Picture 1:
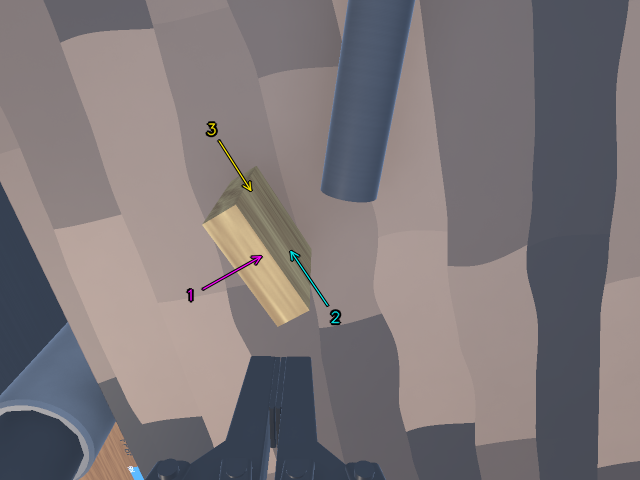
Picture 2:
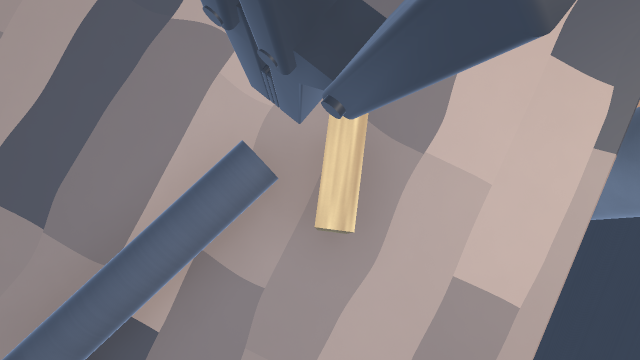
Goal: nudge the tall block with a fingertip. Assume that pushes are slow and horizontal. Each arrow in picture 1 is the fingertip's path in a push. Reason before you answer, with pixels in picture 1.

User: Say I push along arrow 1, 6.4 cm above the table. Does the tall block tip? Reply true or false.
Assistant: Center of mass: (266, 238)
Path: (203, 289) to (260, 256)
The push is 6.4 cm up, and the edge of the base is 1.0 cm past the center of mass.
Tipping takes table friction over about 0.2, and most tables have more.
Answer: true
